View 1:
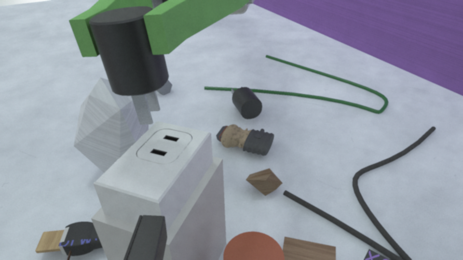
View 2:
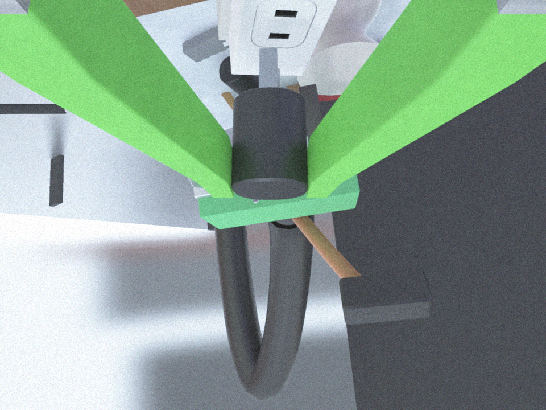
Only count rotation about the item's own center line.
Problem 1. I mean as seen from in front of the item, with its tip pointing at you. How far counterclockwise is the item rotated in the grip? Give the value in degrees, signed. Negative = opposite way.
-5
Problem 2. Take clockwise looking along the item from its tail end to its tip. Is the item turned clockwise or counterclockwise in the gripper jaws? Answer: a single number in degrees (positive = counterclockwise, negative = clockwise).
+5
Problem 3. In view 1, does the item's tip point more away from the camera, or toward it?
away
